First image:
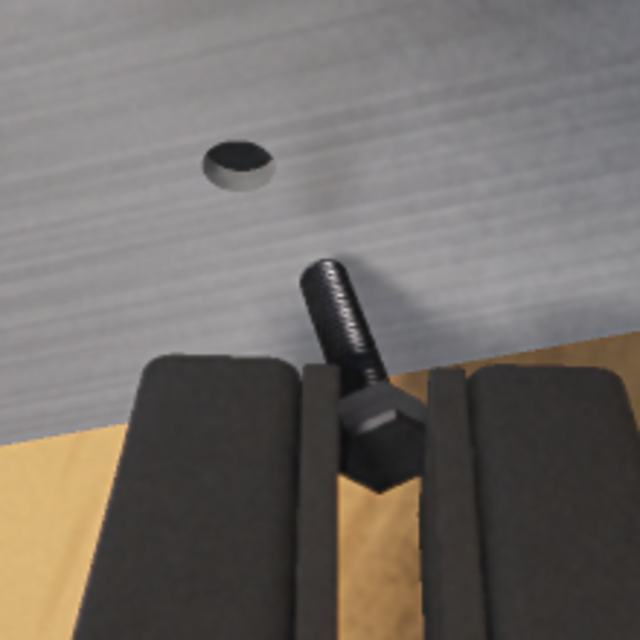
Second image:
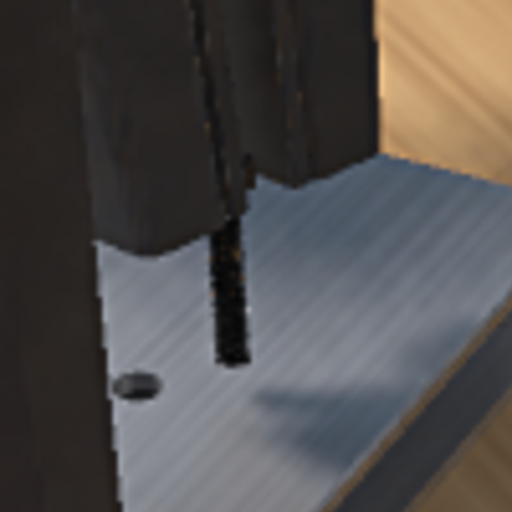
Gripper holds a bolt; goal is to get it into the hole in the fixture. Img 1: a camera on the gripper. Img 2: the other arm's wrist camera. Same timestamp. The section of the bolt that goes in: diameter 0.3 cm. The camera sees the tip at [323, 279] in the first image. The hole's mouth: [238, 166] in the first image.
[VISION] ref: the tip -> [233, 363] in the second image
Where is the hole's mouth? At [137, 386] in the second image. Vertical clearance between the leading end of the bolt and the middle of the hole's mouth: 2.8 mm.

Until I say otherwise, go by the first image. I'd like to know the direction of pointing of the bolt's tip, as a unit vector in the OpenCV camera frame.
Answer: [-0.18, -0.41, 0.90]
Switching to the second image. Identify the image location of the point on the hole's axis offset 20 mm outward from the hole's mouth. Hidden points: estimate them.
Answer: [116, 162]
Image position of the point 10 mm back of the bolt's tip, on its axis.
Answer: [224, 237]
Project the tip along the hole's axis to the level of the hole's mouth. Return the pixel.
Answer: [235, 393]
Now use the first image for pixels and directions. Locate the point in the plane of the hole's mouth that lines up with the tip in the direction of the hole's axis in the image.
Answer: [324, 243]
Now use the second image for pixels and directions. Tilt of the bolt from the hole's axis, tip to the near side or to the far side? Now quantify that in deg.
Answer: 20.0° to the near side
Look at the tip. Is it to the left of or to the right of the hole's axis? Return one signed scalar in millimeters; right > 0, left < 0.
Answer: 7.8
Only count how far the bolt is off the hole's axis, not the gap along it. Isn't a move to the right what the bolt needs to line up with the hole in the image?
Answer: No
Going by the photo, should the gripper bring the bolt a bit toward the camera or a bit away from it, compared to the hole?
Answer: A bit away from the camera, 1.8 mm.
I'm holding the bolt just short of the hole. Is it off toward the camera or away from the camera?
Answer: It's off toward the camera.
